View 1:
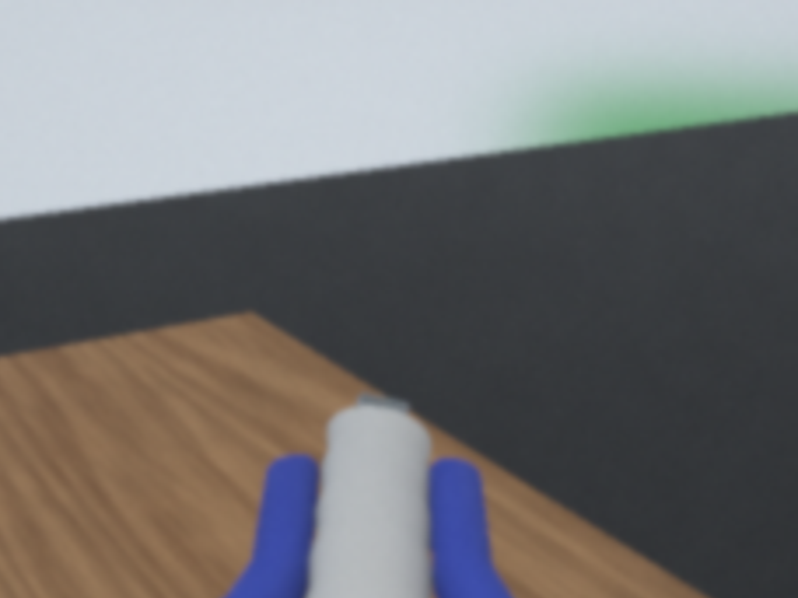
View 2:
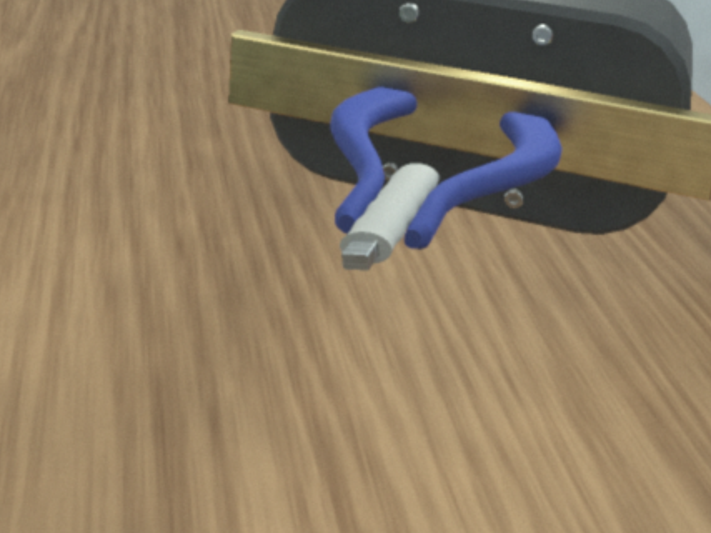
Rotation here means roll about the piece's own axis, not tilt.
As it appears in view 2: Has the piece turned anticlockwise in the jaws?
yes

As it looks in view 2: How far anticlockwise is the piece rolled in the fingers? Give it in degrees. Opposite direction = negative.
+12
